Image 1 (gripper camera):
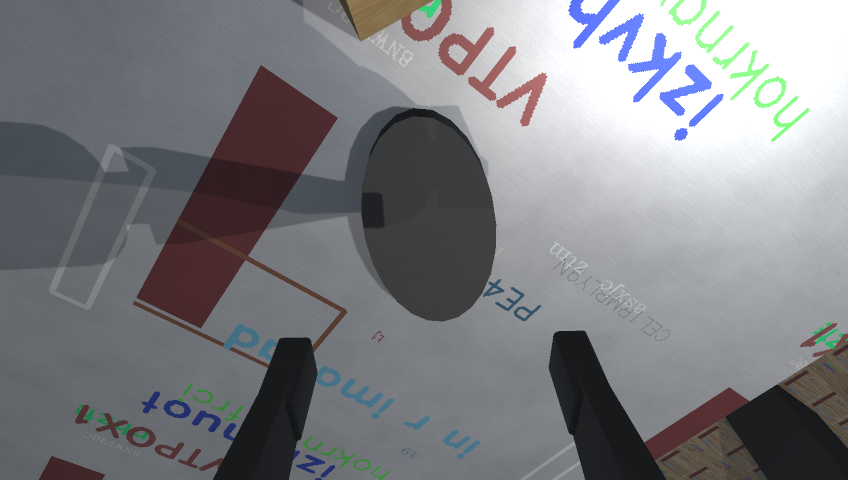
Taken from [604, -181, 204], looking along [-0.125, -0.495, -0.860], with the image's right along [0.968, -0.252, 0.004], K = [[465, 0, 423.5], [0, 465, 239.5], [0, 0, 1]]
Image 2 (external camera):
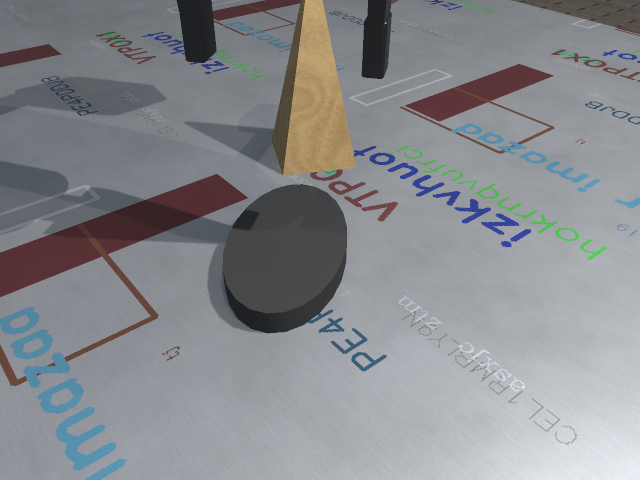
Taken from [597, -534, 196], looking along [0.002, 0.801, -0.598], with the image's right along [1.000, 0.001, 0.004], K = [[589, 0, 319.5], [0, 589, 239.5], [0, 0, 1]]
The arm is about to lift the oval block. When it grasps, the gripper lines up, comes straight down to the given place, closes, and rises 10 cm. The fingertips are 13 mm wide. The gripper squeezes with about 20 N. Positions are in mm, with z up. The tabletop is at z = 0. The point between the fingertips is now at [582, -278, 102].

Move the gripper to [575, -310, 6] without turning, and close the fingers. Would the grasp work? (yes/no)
yes

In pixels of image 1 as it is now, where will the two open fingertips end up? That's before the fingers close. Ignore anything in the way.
[362, 266] and [499, 262]

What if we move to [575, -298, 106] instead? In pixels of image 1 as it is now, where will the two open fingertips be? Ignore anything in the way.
[316, 412] and [539, 407]

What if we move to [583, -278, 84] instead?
[329, 314] and [540, 309]

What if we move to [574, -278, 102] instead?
[289, 361] and [523, 355]
